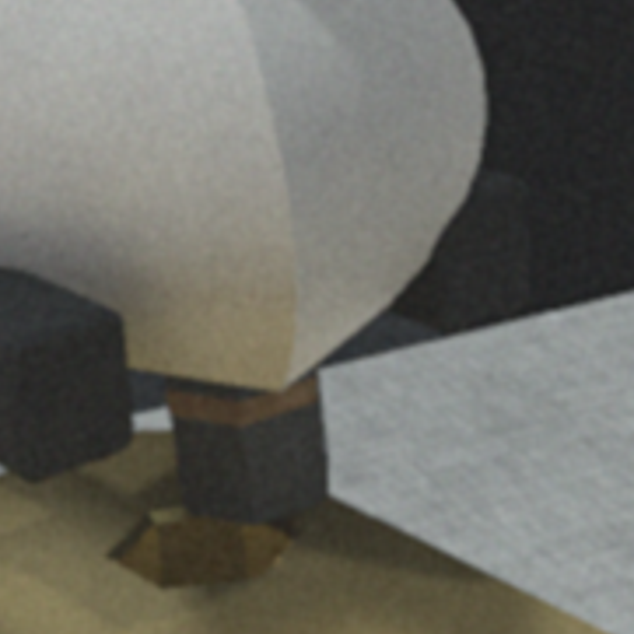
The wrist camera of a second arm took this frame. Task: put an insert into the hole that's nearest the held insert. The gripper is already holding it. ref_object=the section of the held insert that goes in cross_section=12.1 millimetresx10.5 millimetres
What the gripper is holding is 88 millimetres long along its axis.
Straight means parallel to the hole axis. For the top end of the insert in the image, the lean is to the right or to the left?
left
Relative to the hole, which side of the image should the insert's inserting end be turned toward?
Left
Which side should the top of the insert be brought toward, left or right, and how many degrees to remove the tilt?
Right, 2°
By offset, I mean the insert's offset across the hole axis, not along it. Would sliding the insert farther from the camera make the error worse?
Yes
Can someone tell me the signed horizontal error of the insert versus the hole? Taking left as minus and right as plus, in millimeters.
+4.2 mm
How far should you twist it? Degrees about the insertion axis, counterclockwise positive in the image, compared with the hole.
-21
